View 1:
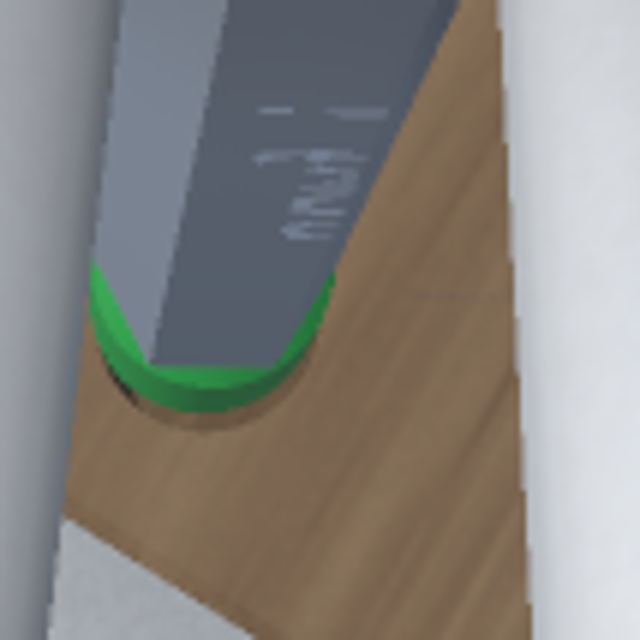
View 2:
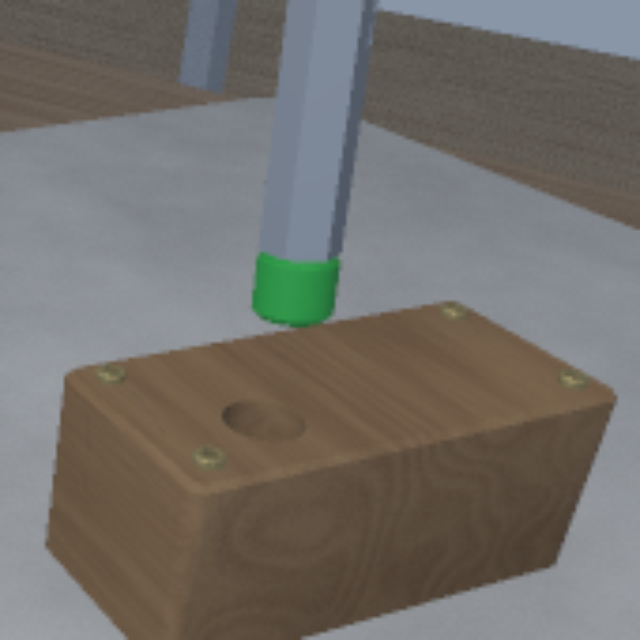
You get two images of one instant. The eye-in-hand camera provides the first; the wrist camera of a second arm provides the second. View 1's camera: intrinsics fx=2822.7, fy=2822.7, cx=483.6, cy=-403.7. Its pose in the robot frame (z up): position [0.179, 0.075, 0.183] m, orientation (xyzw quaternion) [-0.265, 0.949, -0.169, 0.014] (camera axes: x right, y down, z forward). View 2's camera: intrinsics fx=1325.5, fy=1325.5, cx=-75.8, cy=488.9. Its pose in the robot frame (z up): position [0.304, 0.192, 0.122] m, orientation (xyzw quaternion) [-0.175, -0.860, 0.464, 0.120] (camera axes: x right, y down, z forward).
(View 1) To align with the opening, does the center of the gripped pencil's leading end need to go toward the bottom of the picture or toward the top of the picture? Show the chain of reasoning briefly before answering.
Leading end at (204, 299), opening at (208, 316)
Gap along the axis ≈ 16.1 mm
Pushed straight in, it lands at (213, 328)
Its miss has a component of 12.1 px toward the bottom of the picture
Scale that way ≈ 19.83 px/mm
Offset = 12.1 / 19.83 = 0.6 mm
So: Up
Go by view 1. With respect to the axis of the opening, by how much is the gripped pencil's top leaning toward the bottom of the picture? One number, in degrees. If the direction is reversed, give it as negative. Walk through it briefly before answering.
Leading end at (204, 299)
30 mm back along its center line: (249, 139)
If it were straight, that would be at (180, 223)
The difference has a component of 85.1 px toward the top of the picture
At about 27.58 px/mm, that's 85.1 / 27.58 = 3.1 mm
Its top leans asin(3.1 / 30) = 6° that way, so its leading end points toward the bottom of the picture
So: -6
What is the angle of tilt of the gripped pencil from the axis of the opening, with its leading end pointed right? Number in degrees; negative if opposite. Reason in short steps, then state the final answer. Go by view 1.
Leading end at (204, 299)
30 mm back along its center line: (249, 139)
If it were straight, that would be at (180, 223)
The difference has a component of 66.7 px right
At about 27.32 px/mm, that's 66.7 / 27.32 = 2.4 mm
Its top leans asin(2.4 / 30) = 5° that way, so its leading end points left
So: -5
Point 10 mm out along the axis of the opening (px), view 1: (202, 298)
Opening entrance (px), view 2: (264, 420)
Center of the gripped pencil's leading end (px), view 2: (291, 316)
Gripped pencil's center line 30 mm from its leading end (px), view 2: (321, 84)
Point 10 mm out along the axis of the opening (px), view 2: (277, 357)
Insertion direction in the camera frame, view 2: [-0.04, 0.84, 0.54]
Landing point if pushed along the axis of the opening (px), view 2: (268, 421)
